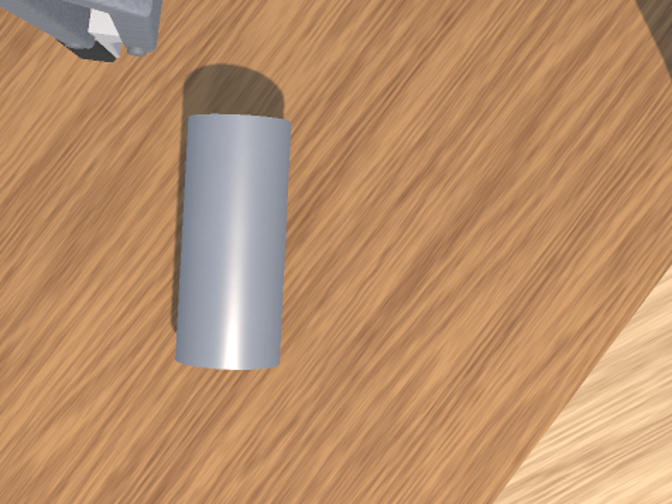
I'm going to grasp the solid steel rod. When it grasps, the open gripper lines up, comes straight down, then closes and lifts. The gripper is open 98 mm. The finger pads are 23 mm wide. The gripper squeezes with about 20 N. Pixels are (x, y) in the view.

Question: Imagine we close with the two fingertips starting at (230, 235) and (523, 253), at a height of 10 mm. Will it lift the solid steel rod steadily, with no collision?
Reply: No
